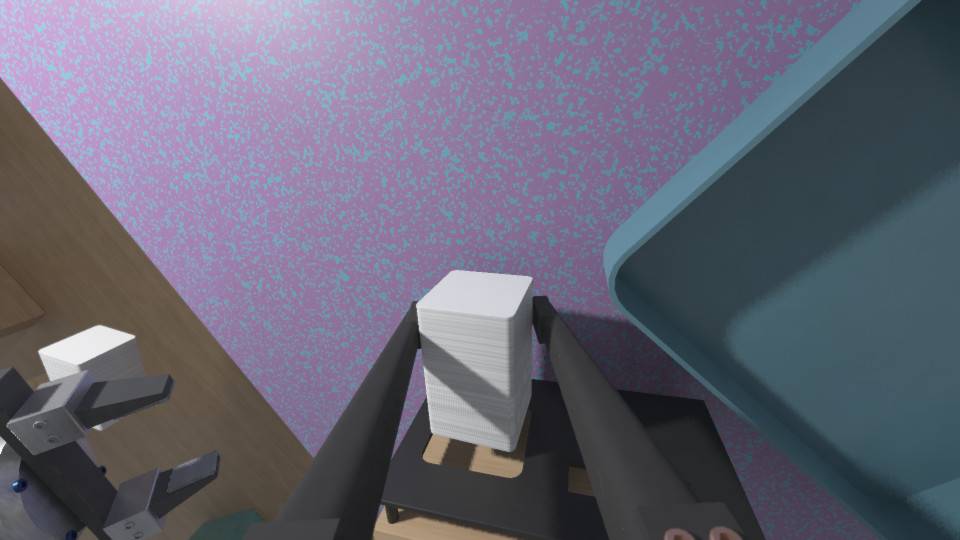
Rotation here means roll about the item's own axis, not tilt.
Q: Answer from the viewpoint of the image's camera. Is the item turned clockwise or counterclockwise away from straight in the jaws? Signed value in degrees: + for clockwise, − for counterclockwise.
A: 20
